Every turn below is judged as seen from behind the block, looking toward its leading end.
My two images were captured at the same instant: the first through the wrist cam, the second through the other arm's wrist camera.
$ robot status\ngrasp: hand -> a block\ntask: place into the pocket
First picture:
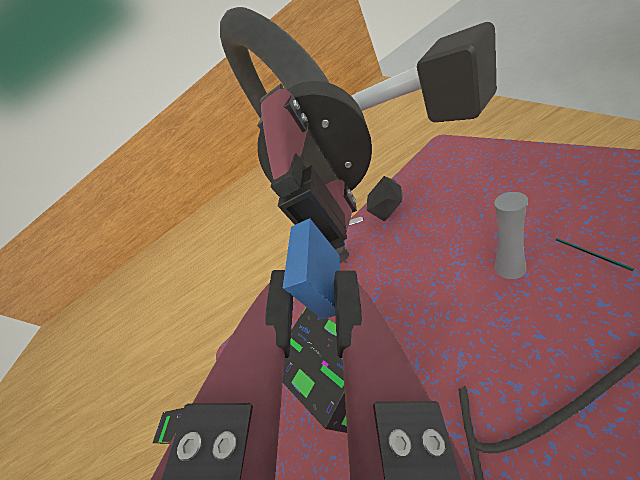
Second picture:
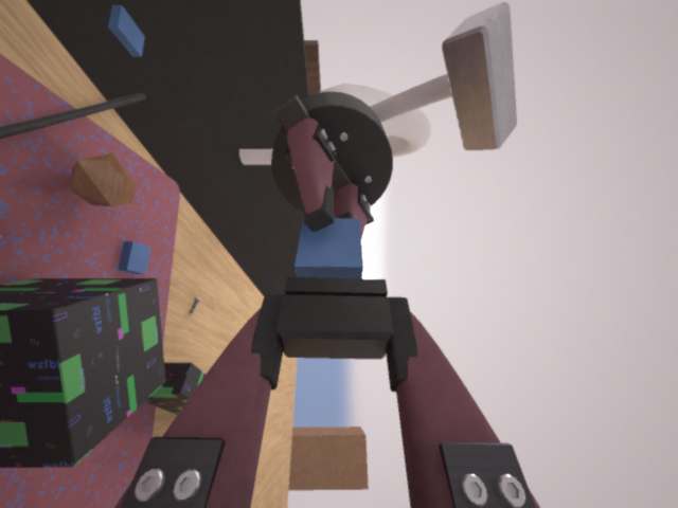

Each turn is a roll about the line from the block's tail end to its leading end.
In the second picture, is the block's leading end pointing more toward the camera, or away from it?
toward

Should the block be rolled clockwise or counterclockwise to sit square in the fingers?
clockwise

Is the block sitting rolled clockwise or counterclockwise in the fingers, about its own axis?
counterclockwise
